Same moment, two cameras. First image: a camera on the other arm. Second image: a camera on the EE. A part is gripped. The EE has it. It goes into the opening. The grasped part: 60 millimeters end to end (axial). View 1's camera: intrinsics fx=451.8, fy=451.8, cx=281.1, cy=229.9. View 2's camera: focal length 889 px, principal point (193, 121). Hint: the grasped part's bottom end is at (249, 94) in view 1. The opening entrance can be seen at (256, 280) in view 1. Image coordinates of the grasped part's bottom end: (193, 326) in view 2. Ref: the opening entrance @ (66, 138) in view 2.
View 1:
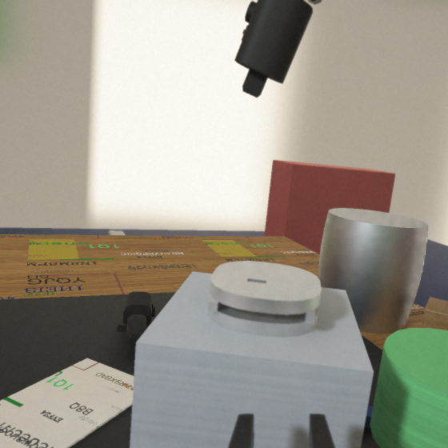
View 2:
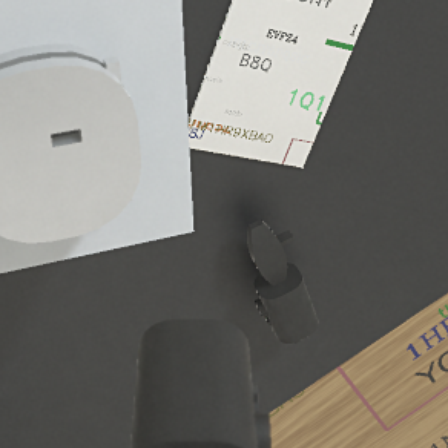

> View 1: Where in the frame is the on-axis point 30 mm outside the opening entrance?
(266, 196)

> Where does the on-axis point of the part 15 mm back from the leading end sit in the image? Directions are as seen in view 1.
(267, 50)

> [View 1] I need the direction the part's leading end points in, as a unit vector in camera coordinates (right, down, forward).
[-0.40, 0.89, 0.22]

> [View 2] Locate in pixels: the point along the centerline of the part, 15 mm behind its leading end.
(193, 392)

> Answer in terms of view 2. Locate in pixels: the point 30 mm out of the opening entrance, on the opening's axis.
(94, 211)

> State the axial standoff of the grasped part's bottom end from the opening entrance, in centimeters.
6.25

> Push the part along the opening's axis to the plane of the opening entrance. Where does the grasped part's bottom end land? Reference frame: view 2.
(110, 146)

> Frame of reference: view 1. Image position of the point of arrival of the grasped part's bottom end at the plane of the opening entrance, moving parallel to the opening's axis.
(231, 274)

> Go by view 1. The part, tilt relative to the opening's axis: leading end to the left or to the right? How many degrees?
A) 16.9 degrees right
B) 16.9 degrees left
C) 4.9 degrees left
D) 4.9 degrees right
B

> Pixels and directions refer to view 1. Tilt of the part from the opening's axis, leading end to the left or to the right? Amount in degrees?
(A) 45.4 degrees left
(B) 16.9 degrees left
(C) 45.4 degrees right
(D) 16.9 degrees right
B

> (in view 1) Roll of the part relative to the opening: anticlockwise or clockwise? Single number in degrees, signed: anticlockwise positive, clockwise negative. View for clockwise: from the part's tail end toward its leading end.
-2.8

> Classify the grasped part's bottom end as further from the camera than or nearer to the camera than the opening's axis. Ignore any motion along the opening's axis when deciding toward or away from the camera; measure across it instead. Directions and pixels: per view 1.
further

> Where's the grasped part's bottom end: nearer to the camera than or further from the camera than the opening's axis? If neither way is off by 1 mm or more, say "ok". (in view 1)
further

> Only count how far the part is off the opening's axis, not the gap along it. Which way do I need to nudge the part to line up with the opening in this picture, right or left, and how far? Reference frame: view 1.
Right, 9.1 mm

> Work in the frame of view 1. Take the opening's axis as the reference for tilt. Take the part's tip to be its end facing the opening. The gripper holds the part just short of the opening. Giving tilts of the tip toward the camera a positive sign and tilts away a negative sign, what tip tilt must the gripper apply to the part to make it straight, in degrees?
+3.3°

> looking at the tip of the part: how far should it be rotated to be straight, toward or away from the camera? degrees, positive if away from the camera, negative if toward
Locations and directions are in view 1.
-3.3°

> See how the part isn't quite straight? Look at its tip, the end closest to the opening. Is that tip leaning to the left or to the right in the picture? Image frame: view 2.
Right

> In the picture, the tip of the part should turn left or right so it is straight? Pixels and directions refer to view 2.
left

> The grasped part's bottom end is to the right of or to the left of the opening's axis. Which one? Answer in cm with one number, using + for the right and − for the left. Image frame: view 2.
0.81
